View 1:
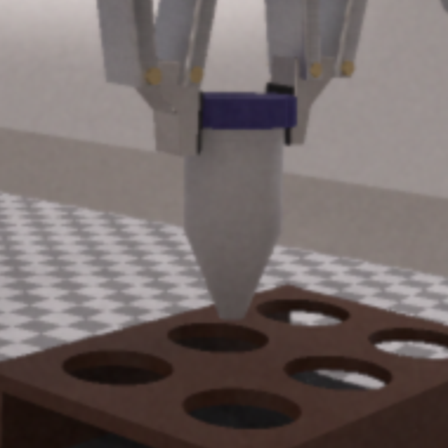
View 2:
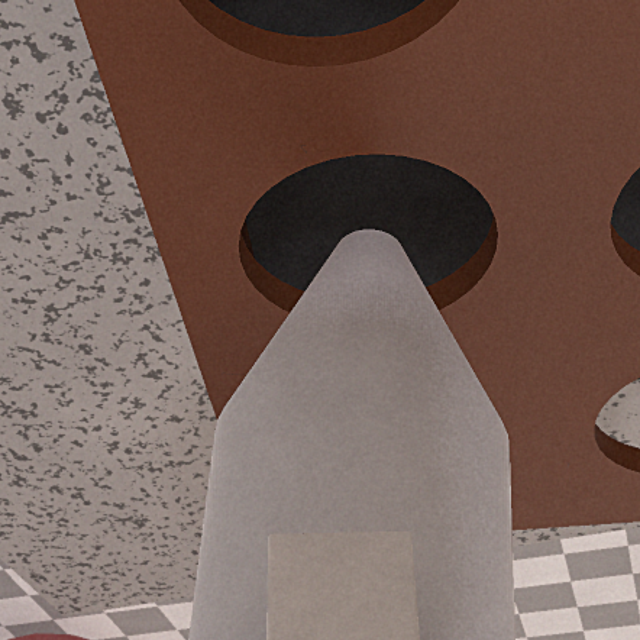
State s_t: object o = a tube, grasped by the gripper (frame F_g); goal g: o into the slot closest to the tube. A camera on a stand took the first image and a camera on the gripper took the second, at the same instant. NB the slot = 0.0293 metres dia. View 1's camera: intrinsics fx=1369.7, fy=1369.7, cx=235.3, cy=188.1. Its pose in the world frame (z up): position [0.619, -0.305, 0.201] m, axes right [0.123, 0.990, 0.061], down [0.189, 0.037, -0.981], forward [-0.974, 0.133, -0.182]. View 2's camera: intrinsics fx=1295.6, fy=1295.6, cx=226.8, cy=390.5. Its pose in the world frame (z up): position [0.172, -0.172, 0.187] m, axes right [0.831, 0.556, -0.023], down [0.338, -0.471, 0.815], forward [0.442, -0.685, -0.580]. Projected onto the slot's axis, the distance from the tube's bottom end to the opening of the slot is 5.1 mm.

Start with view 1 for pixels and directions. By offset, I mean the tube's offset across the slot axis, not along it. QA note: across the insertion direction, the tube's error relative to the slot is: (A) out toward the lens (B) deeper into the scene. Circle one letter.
B

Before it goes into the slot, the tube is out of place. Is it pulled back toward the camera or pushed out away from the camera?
Pushed out

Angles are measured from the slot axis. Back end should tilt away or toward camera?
toward

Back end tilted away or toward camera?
away

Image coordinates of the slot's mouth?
(218, 337)

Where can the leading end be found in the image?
(231, 317)

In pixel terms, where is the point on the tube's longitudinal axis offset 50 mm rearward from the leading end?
(233, 144)

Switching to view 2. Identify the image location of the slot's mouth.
(367, 247)

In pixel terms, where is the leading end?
(369, 251)

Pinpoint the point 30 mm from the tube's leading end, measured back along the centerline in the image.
(358, 487)

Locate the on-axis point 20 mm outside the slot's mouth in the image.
(374, 390)

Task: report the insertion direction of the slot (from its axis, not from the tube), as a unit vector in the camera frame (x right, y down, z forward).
[0.02, -0.81, 0.58]

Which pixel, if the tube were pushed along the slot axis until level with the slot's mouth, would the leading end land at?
(367, 217)

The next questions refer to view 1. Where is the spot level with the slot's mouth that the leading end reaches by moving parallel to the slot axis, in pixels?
(230, 334)
